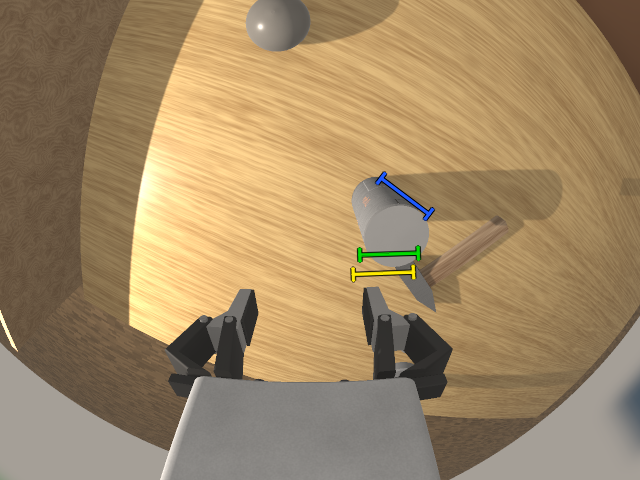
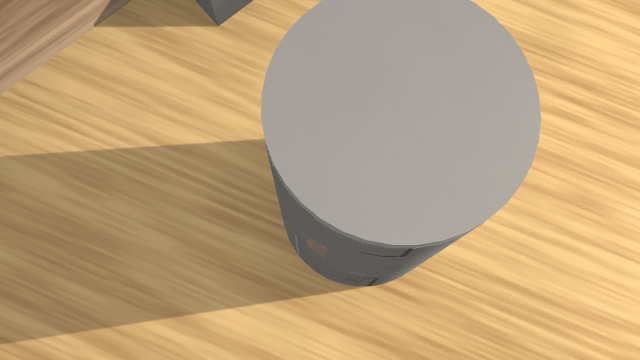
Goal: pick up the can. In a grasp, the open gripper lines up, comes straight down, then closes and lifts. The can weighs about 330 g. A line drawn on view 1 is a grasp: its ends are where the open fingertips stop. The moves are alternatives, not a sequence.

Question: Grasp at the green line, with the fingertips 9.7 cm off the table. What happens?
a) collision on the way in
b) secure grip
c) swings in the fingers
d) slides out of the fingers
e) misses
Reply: d

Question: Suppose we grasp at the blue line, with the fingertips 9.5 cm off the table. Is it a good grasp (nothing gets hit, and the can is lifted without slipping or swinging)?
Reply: No

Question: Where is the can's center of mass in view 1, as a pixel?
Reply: [384, 215]
